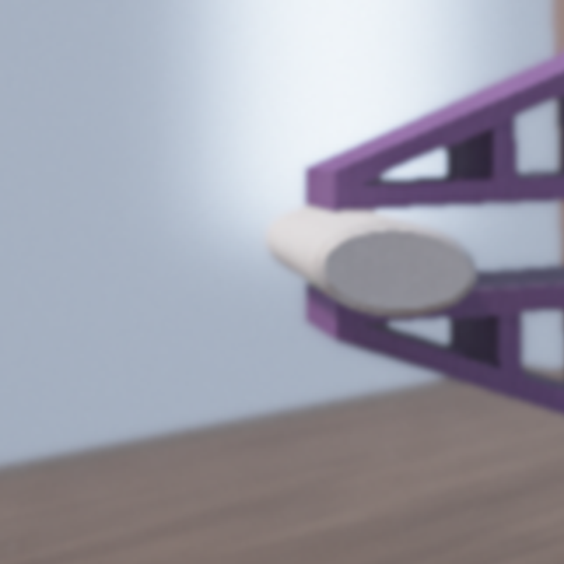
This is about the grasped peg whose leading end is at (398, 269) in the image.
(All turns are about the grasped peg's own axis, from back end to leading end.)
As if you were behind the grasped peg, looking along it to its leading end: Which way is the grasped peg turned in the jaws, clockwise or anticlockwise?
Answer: Anticlockwise
